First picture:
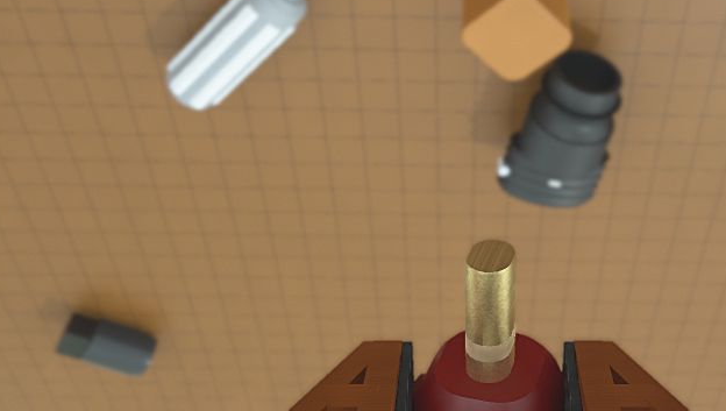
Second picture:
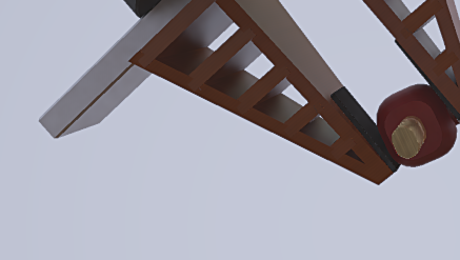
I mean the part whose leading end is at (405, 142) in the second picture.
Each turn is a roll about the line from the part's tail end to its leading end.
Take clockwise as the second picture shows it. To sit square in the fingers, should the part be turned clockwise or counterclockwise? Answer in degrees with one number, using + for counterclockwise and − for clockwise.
15
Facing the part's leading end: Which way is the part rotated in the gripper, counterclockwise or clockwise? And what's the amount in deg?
Clockwise, 15°
